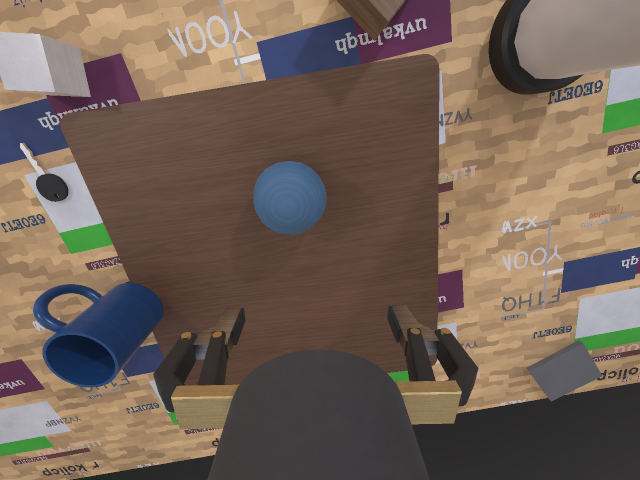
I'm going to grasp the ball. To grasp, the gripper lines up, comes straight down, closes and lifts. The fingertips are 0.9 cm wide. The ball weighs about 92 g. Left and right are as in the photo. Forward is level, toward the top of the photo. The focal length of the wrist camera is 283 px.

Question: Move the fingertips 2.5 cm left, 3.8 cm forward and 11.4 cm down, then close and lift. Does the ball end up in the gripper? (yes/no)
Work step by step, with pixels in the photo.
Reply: Open fingertips: (241, 203) and (334, 202)
Their height above the table: 3.7 cm
Way in: clear.
The fingers overlap it by 2.9 cm from their tips.
Width at the pads: 6.6 cm
Once gripped, the pads press on it about 10° from head-on.
Weight: about 92 g
Center of mass: (290, 198), 0.3 cm horizontally from the middle of where it's gripped
The pads can hold that.
Answer: yes

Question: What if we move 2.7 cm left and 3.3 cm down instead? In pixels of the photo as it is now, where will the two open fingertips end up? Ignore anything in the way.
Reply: (216, 285) and (337, 284)

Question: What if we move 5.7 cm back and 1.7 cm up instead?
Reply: (247, 410) and (386, 407)
